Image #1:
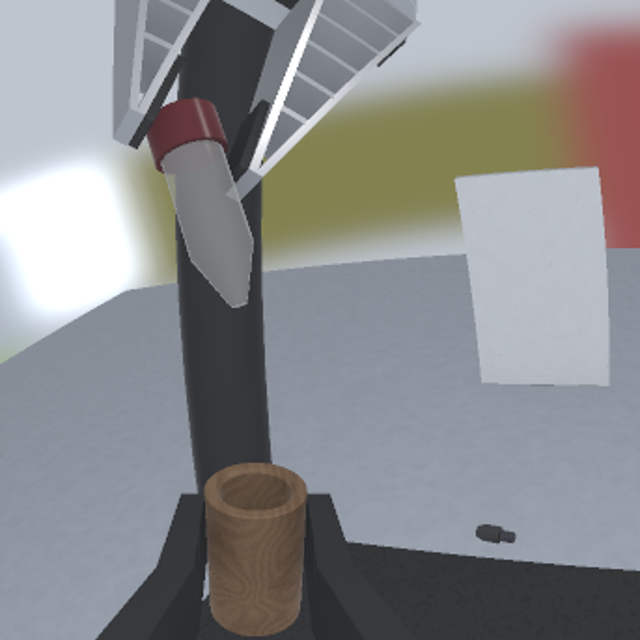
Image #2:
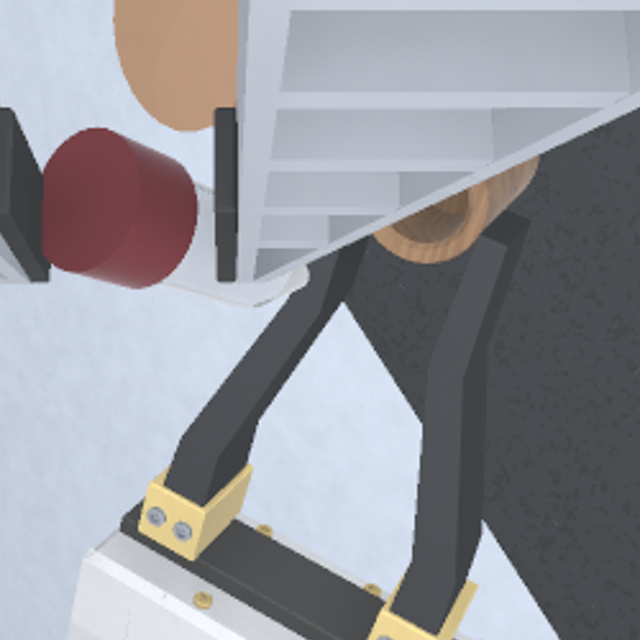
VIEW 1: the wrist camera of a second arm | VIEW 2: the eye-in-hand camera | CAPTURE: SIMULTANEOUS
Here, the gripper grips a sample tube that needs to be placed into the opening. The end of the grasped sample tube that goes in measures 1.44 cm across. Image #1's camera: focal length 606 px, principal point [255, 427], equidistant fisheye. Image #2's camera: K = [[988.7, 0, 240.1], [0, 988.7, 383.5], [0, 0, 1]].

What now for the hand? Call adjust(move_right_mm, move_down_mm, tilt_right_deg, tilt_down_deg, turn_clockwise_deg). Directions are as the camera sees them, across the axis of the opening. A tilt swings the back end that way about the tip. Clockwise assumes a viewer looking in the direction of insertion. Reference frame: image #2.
adjust(3.7, 0.4, 11, 29, 0)
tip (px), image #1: [239, 305]
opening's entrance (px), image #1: [255, 487]
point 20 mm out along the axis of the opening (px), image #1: [256, 415]
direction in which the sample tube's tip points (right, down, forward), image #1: [0.30, 0.96, 0.01]
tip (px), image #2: [299, 277]
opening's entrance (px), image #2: [421, 200]
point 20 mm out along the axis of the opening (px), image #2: [383, 231]
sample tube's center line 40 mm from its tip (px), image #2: [128, 215]
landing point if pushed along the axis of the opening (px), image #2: [403, 195]
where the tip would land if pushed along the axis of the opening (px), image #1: [241, 488]
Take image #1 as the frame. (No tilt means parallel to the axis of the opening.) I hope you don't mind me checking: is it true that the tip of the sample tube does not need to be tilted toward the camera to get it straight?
Yes
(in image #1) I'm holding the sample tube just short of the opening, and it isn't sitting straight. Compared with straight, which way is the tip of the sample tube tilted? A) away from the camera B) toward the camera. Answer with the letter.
B
